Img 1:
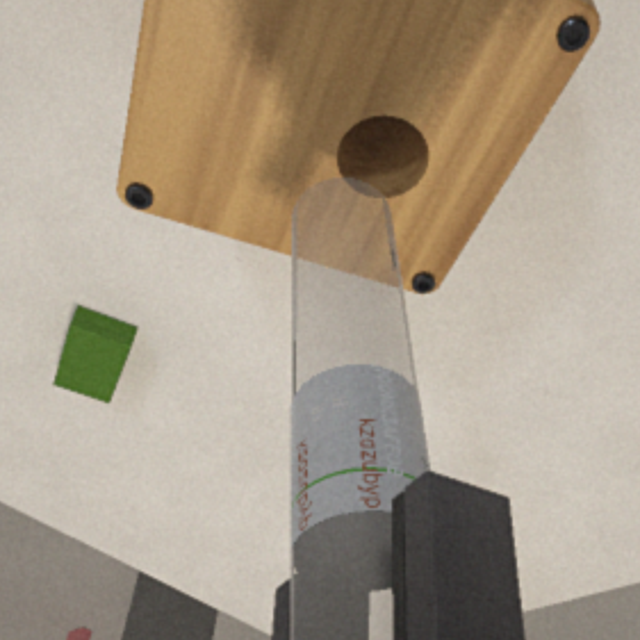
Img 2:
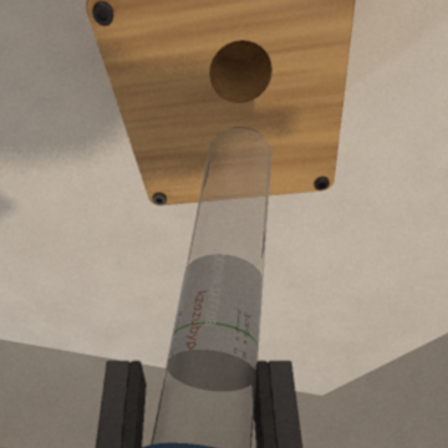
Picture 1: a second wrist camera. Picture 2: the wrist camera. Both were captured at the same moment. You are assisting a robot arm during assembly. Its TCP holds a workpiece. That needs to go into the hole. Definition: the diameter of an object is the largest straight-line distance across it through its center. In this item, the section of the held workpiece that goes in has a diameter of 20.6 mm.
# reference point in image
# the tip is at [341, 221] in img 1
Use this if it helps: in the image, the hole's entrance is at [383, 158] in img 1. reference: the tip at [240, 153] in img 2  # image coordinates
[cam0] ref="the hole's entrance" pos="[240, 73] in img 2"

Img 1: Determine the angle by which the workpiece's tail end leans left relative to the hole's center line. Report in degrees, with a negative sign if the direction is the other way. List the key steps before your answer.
Tip at [341, 221]
50 mm back along its center line: [355, 398]
If it were straight, that would be at [340, 414]
The difference has a component of 15.5 px right
At about 6.14 px/mm, that's 15.5 / 6.14 = 2.5 mm
Its tail end leans asin(2.5 / 50) = 3° that way, so its tip points left
Final answer: -3
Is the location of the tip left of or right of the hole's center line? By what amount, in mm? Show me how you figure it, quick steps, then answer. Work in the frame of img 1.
Tip at [341, 221], hole at [383, 158]
Gap along the axis ≈ 29.1 mm
Pushed straight in, it lands at [342, 139]
Its miss has a component of 40.2 px left
Scale that way ≈ 4.35 px/mm
Offset = 40.2 / 4.35 = 9.2 mm
Final answer: Left, 9.2 mm
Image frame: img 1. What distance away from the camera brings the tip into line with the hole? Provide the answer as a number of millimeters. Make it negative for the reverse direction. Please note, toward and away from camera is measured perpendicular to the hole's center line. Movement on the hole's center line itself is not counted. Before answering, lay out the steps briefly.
Img 1: tip at [341, 221], hole at [383, 158]
Img 2: tip at [240, 153], hole at [240, 73]
Let g be the gap along the axis, d the offset away from img 1's camera, and s the offset to the right in img 1
s ≈ -9.2 mm
In img 1 it looks 11.4 mm out along the axis: 0.55 g + 0.83 d + 0.04 s = 11.4
In img 2 it looks 23.0 mm out along the axis: 0.47 g - 0.39 d - 0.79 s = 23.0
Solving: g = 29.2 mm, d = -5.2 mm
Final answer: 5.2
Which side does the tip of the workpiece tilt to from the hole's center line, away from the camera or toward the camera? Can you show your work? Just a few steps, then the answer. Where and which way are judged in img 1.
If it were straight, the workpiece would be seen about 38° from end-on
It's seen about 33° from end-on
Its tail end leans 38 - 33 = 5° toward the camera, so its tip points away from the camera
Final answer: Away
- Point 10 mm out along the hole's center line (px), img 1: [384, 185]
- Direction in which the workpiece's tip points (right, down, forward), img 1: [-0.07, -0.76, 0.64]
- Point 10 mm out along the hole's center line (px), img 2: [240, 89]
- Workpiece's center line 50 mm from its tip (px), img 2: [224, 272]
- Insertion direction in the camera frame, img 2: [0.04, -0.83, 0.55]
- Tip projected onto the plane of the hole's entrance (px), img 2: [239, 102]
